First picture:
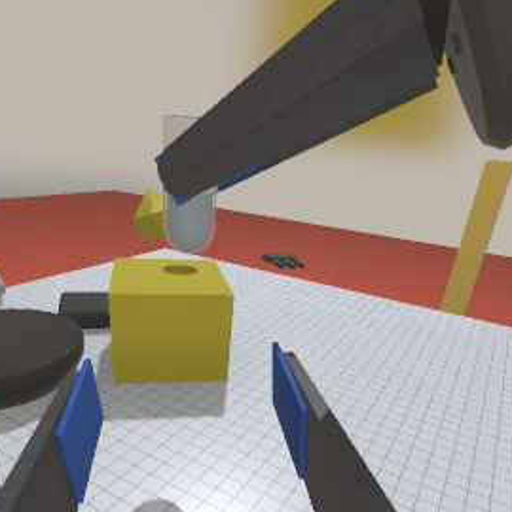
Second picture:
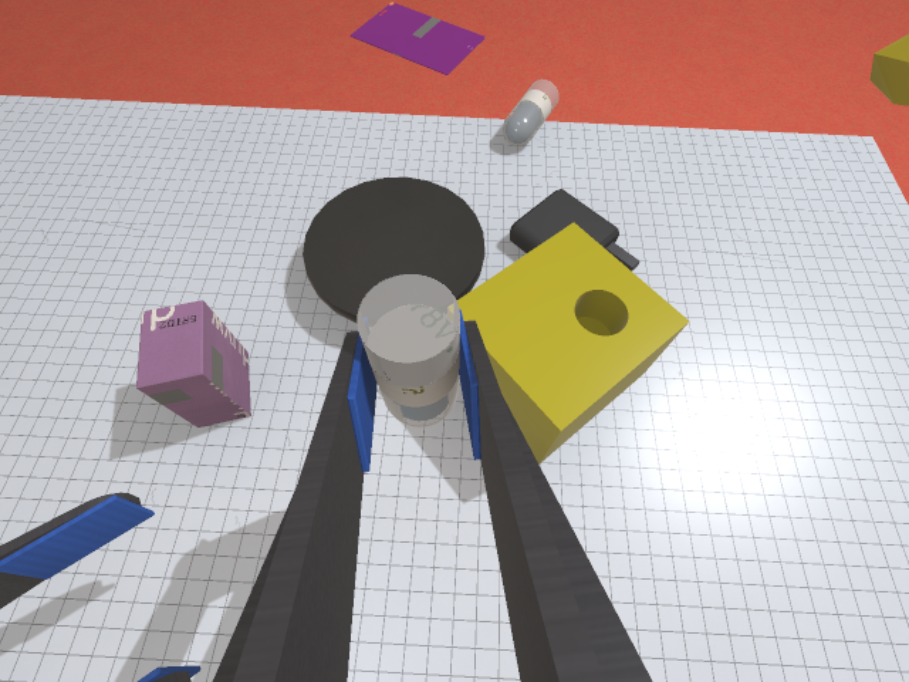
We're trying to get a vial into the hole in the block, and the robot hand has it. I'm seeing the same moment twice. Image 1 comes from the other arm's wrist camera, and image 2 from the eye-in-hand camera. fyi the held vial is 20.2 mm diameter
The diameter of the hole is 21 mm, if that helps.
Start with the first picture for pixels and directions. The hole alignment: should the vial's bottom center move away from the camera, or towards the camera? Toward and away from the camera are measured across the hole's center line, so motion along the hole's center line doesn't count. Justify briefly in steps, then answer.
The first picture: bottom at (188, 252), hole at (180, 269)
The second picture: bottom at (422, 401), hole at (601, 312)
Let g be the gap along the axis, d the offset away from the first picture's camera, and s the offset to the right in the first picture
s ≈ 3.8 mm
In the first picture it looks 6.8 mm out along the axis: 0.96 g + 0.27 d = 6.8
In the second picture it looks -44.5 mm out along the axis: 0.57 g + 0.74 d - 0.36 s = -44.5
Solving: g = 30.0 mm, d = -81.4 mm
Final answer: away

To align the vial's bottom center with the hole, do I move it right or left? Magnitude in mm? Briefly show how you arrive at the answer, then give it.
Bottom at (188, 252), hole at (180, 269)
Gap along the axis ≈ 30.0 mm
Pushed straight in, it lands at (186, 321)
Its miss has a component of 7.3 px right
Scale that way ≈ 1.95 px/mm
Offset = 7.3 / 1.95 = 3.7 mm
Final answer: left, 3.7 mm

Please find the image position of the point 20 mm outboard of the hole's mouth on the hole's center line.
(180, 235)

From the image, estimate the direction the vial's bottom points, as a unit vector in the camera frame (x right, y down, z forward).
[-0.07, 0.88, 0.47]

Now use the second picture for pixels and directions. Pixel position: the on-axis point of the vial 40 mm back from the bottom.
(411, 335)

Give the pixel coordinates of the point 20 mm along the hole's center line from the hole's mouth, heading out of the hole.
(616, 283)

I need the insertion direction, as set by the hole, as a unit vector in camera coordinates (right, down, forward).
[-0.02, 0.47, 0.88]

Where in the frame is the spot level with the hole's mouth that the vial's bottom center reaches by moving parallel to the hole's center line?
(427, 432)

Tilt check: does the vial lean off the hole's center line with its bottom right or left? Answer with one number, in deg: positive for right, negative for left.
0

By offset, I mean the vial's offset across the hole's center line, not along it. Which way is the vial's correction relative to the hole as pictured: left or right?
Right
